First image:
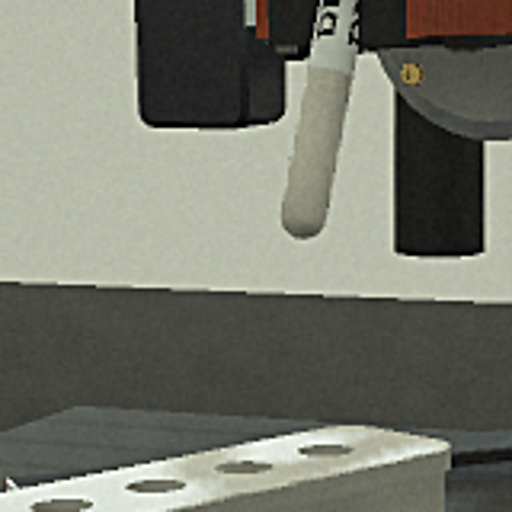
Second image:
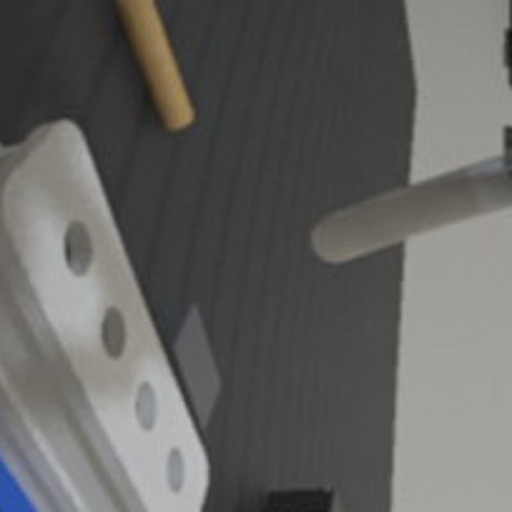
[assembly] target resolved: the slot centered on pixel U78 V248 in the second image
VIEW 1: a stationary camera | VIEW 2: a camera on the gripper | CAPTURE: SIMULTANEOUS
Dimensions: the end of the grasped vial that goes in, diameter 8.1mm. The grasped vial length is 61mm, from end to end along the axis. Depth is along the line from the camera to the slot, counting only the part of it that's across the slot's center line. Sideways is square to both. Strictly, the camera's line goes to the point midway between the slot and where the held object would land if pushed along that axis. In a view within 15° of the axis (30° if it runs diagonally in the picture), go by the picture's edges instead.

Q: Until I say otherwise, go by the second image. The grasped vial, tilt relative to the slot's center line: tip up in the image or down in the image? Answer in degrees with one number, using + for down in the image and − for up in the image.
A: 16
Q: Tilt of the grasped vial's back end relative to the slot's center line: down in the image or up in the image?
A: Up
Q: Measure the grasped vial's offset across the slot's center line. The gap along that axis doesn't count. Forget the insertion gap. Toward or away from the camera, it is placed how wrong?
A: Too far away from the camera
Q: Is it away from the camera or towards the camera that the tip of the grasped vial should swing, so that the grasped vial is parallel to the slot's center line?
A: Towards
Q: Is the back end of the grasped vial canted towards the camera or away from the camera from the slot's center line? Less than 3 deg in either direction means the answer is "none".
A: Towards
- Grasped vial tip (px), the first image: (299, 237)
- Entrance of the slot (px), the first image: (325, 450)
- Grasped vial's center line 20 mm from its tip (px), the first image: (319, 129)
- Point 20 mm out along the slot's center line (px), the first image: (323, 340)
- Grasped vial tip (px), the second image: (317, 245)
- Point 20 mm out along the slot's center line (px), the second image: (188, 228)
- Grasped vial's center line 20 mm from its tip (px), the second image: (423, 207)
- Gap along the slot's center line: 39 mm
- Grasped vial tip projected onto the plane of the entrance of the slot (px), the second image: (99, 275)
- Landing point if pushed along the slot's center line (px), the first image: (304, 459)
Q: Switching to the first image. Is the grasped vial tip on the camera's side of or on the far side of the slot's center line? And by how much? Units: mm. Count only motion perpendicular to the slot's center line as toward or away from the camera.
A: 8 mm to the camera's side
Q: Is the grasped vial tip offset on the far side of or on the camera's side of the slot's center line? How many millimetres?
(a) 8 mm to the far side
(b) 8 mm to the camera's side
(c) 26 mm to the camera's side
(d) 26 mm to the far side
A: b
